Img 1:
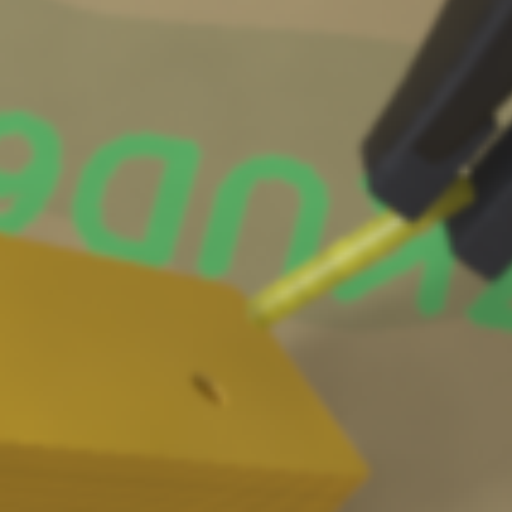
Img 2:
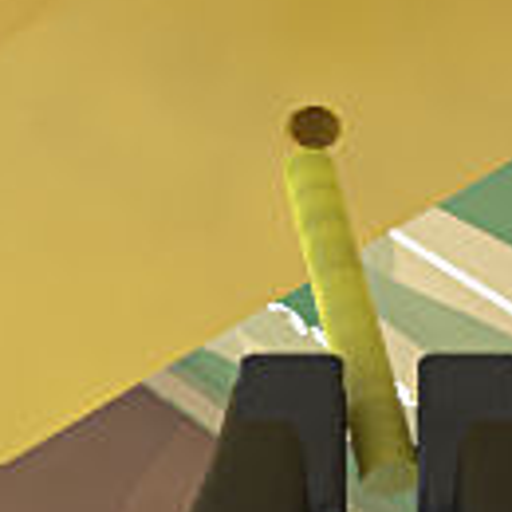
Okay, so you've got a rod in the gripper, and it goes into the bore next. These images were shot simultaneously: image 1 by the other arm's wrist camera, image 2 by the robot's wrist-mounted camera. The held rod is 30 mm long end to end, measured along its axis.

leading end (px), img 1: [256, 316]
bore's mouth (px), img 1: [208, 388]
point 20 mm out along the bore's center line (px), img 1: [310, 267]
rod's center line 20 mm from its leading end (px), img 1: [389, 231]
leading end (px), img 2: [308, 166]
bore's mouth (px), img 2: [315, 130]
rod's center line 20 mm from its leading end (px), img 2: [359, 358]
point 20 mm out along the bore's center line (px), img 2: [305, 271]
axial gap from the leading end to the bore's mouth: 10 mm
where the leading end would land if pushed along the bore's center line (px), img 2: [312, 102]
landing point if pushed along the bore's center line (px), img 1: [206, 375]

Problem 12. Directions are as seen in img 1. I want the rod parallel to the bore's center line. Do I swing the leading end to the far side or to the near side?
near side

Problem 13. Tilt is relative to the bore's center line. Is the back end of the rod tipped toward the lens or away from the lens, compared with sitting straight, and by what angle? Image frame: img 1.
Toward the lens, 6°

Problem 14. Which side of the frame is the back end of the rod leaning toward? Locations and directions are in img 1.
Right

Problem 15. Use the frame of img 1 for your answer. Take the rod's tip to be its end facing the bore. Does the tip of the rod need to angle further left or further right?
Further right

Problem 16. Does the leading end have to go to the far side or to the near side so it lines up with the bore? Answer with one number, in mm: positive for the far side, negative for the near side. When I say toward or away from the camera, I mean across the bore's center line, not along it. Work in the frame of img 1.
-3
